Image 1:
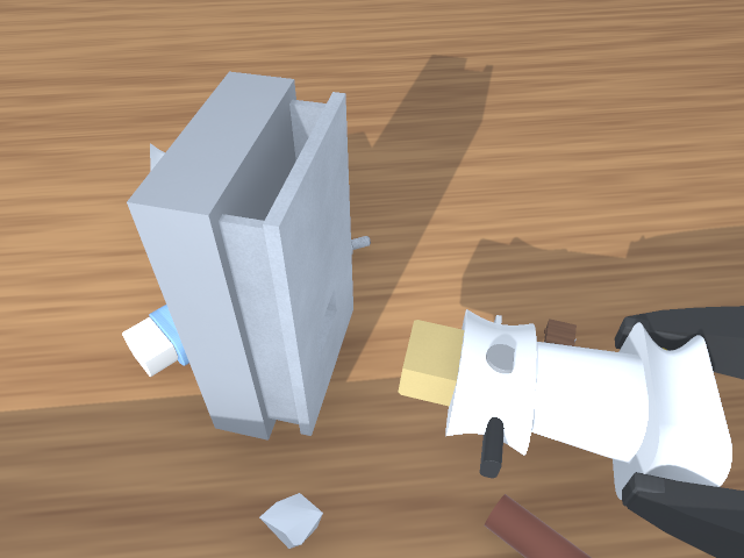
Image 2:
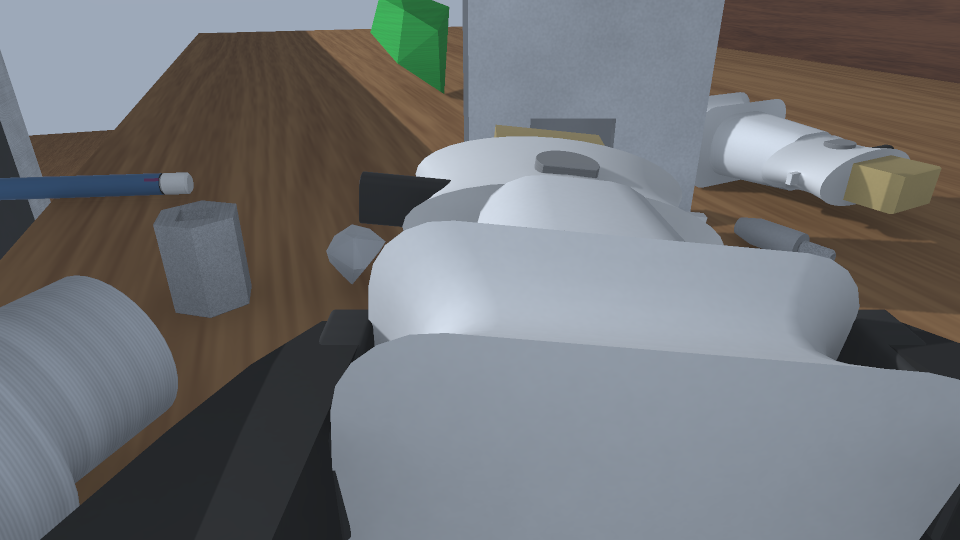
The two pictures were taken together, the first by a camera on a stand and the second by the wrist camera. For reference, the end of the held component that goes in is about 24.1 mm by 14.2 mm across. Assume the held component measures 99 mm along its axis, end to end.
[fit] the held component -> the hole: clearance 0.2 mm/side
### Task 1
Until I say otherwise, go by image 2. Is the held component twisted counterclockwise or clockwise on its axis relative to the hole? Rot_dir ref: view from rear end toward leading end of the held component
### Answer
clockwise
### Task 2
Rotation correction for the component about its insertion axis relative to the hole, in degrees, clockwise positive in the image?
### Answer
-6
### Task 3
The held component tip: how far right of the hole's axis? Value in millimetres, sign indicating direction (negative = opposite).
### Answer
-12.0
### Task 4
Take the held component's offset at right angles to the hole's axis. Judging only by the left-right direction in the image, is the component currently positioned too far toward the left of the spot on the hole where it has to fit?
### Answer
Yes
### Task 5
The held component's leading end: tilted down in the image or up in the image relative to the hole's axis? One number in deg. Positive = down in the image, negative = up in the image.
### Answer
-4
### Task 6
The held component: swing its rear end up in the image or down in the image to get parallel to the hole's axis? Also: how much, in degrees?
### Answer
up, 4°
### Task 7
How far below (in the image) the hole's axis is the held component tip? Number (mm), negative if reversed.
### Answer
-5.1
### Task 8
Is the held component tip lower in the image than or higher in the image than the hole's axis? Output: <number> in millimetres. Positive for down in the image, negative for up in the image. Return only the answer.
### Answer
-5.1
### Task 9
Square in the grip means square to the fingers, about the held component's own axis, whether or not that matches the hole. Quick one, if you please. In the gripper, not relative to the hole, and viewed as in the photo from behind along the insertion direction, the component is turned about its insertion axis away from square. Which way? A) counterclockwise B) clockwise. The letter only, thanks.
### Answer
B
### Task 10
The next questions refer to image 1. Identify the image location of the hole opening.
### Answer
(327, 322)
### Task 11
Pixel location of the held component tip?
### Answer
(406, 355)
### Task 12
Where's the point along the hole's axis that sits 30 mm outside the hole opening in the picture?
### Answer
(402, 336)
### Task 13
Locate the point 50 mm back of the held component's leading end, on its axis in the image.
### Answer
(545, 387)
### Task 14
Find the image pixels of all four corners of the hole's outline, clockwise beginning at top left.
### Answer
(334, 287), (336, 311), (319, 359), (316, 335)
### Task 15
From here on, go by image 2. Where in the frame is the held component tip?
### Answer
(542, 157)
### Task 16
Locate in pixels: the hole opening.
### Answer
(571, 143)
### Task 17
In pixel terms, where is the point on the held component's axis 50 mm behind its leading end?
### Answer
(570, 258)
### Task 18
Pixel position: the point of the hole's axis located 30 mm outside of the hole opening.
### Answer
(588, 174)
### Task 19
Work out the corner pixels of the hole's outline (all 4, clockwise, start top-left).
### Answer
(530, 118), (616, 118), (611, 168), (528, 168)
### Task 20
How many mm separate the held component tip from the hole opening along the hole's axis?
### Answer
33.4 mm
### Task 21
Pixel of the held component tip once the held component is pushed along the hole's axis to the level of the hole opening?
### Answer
(531, 126)
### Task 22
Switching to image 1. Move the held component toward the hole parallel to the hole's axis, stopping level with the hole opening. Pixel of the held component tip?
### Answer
(317, 338)
